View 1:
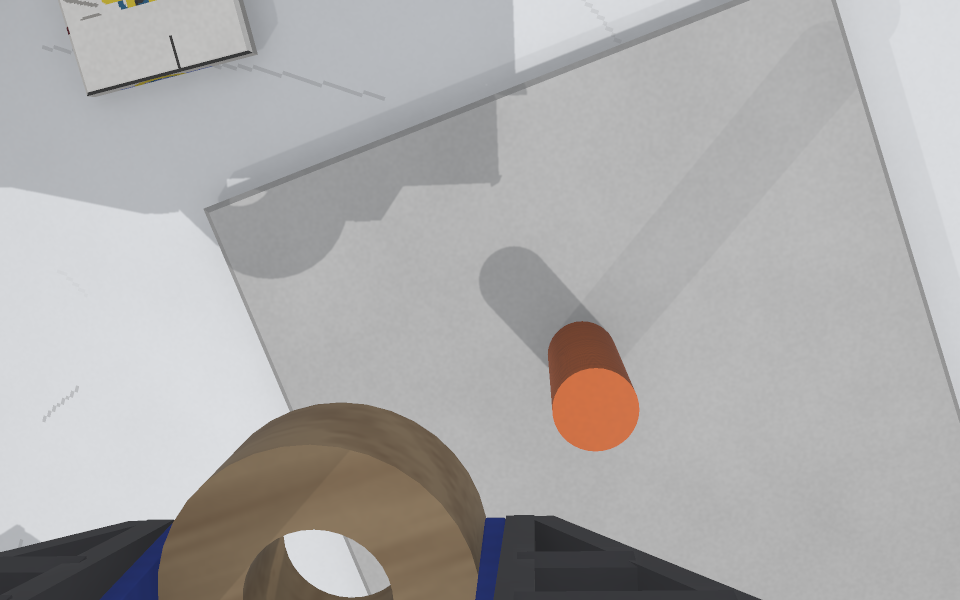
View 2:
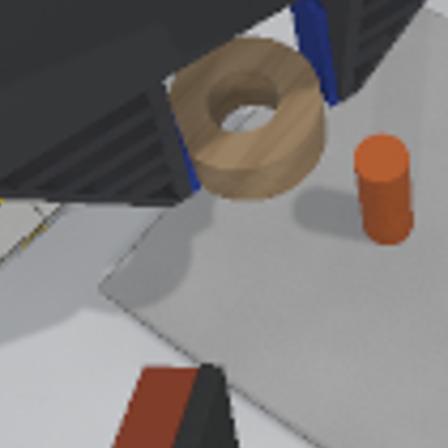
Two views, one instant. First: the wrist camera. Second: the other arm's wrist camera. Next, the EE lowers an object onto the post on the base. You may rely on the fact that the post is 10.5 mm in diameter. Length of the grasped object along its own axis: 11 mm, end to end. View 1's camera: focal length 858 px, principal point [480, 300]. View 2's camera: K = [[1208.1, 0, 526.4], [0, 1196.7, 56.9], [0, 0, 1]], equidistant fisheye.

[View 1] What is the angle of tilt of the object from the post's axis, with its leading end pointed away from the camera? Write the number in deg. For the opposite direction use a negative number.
0.0

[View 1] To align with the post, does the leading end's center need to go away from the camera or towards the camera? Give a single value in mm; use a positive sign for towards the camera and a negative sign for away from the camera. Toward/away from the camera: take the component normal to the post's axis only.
3.8

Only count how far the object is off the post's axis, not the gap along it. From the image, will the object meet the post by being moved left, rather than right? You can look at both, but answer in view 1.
No

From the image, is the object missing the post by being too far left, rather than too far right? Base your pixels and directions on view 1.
Yes

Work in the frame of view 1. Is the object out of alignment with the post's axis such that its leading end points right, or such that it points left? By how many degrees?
0.0°

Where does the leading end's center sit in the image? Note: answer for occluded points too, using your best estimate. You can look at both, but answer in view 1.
[348, 536]

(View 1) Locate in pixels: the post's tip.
[595, 410]

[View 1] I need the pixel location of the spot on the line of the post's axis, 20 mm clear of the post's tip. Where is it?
[610, 471]

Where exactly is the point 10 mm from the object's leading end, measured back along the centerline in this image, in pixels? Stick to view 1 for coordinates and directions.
[319, 597]

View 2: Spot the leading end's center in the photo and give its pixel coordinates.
[252, 135]

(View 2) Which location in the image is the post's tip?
[381, 157]

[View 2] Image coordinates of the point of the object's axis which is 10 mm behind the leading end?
[243, 102]

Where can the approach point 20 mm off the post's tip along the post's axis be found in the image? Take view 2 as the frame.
[375, 101]

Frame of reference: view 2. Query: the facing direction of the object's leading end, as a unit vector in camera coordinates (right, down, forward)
[-0.05, 0.56, 0.83]

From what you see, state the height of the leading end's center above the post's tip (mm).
33.1 mm

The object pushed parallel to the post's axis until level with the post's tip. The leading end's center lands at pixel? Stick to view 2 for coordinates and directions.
[278, 225]

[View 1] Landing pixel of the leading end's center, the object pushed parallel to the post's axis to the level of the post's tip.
[404, 416]
